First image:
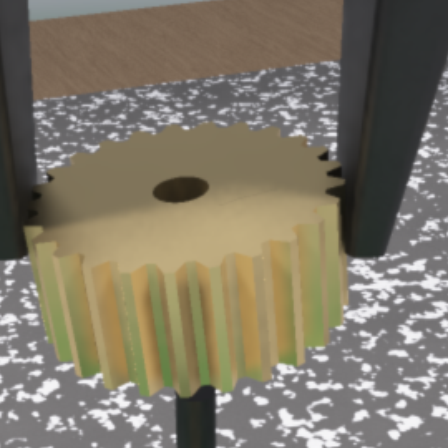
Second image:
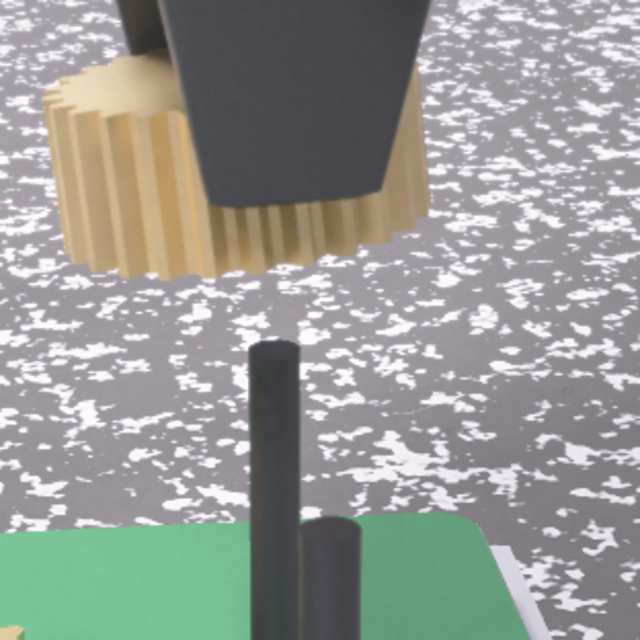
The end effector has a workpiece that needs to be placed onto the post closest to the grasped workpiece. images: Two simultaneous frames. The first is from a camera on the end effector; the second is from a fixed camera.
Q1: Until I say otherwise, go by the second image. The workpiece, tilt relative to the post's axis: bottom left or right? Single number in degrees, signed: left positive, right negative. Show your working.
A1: Bottom at (246, 224)
10 mm back along its center line: (233, 121)
If it were straight, that would be at (245, 122)
The difference has a component of 11.6 px left
At about 10.76 px/mm, that's 11.6 / 10.76 = 1.1 mm
Its upper end leans asin(1.1 / 10) = 6° that way, so its bottom points right
Final answer: -6
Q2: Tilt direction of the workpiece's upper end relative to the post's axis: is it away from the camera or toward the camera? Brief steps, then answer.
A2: Bottom at (246, 224)
10 mm back along its center line: (233, 121)
If it were straight, that would be at (245, 122)
The difference has a component of 2.0 px away from the camera
At about 3.05 px/mm, that's 2.0 / 3.05 = 0.7 mm
Its upper end leans asin(0.7 / 10) = 4° that way, so its bottom points toward the camera
Final answer: Away
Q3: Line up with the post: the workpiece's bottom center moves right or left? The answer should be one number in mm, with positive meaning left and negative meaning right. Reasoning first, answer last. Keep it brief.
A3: Bottom at (246, 224), post at (274, 349)
Gap along the axis ≈ 13.0 mm
Pushed straight on, it lands at (247, 352)
Its miss has a component of 26.6 px left
Scale that way ≈ 10.36 px/mm
Offset = 26.6 / 10.36 = 2.6 mm
Final answer: -2.6
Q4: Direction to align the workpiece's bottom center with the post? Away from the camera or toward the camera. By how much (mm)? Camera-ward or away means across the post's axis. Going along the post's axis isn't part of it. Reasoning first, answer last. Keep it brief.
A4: The second image: bottom at (246, 224), post at (274, 349)
The first image: bottom at (195, 306), post at (195, 390)
Let g be the gap along the axis, d the offset away from the second image's camera, and s the offset to the right in the second image
s ≈ -2.6 mm
In the second image it looks 11.8 mm out along the axis: 0.93 g + 0.37 d = 11.8
In the first image it looks 0.1 mm across the axis (right is positive): -0.98 d + 0.21 s = 0.1
Solving: g = 13.0 mm, d = -0.7 mm
Final answer: Away, 0.7 mm
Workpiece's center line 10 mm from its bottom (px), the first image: (185, 229)
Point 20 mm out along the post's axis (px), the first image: (192, 240)
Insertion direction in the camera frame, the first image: [0.04, 0.85, 0.52]
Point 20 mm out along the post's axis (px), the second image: (273, 151)
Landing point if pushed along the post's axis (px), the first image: (196, 402)
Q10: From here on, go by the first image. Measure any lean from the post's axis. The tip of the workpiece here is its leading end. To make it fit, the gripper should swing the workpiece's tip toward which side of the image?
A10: Left
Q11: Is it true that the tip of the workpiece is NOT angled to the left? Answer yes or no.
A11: yes
